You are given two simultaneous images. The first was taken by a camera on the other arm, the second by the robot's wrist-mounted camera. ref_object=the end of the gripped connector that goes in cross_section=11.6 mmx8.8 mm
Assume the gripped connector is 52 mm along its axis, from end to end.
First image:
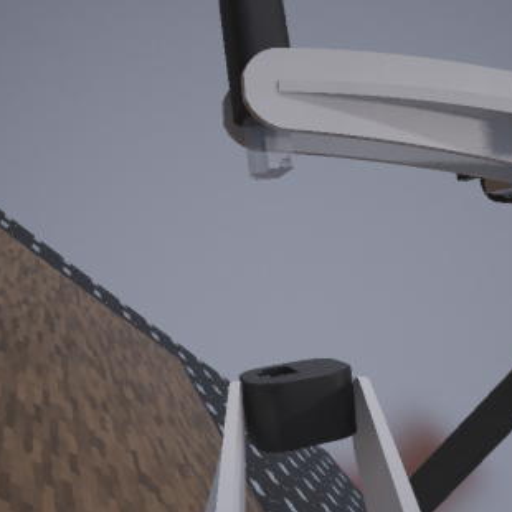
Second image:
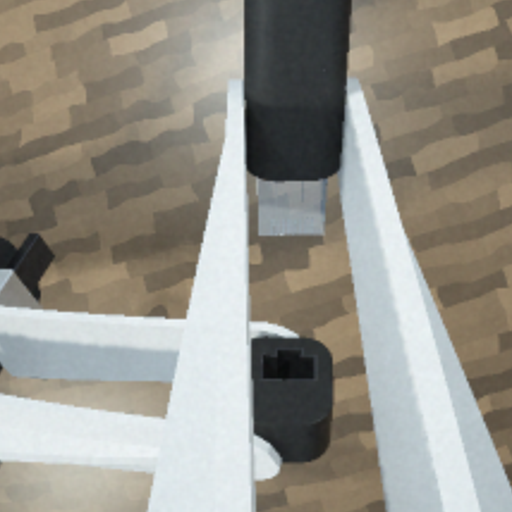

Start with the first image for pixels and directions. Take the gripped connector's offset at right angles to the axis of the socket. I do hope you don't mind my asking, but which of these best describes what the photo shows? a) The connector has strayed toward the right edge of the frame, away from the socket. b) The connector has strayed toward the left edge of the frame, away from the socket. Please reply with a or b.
a

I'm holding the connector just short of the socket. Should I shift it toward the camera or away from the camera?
I should shift it toward the camera.
